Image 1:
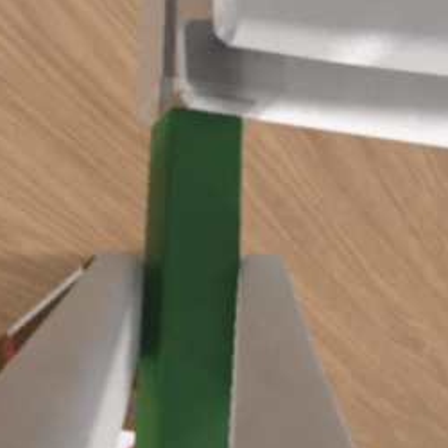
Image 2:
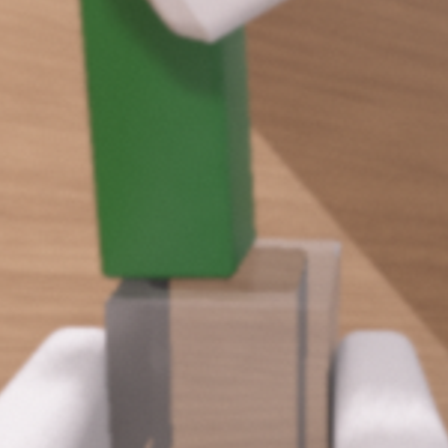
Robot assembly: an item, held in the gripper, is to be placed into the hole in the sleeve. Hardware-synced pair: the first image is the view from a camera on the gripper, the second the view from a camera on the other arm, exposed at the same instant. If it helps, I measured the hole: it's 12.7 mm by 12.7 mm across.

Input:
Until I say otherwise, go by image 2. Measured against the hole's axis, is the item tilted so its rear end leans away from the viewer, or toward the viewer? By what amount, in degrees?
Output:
1° away
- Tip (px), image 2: (181, 259)
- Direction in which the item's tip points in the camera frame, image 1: [0.02, -0.96, 0.28]
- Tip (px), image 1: (195, 121)
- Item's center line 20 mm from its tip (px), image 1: (191, 249)
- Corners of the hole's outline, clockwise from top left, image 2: (172, 243), (308, 247), (296, 293), (144, 288)
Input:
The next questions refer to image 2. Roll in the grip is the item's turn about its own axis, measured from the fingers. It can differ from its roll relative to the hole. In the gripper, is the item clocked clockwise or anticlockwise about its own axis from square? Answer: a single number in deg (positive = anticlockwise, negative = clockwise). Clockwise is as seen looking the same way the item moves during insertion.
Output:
-24
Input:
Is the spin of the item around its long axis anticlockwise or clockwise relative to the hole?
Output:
Clockwise
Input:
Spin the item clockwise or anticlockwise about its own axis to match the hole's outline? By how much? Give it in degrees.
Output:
3° anticlockwise
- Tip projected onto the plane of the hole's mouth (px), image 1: (196, 118)
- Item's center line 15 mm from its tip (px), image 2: (170, 91)
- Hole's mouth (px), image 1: (206, 109)
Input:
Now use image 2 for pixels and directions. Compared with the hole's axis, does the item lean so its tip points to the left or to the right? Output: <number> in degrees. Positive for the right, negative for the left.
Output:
3
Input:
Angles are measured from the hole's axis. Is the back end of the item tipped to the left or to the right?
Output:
left
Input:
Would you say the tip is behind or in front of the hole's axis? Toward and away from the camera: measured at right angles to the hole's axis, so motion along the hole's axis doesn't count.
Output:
Behind
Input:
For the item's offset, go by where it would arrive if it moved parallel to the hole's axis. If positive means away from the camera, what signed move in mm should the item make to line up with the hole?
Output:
-1.1 mm
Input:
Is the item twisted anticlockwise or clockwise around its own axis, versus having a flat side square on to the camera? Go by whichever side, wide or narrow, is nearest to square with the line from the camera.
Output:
Clockwise
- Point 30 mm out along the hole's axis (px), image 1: (203, 311)
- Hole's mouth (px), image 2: (230, 267)
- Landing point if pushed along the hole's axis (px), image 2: (181, 264)
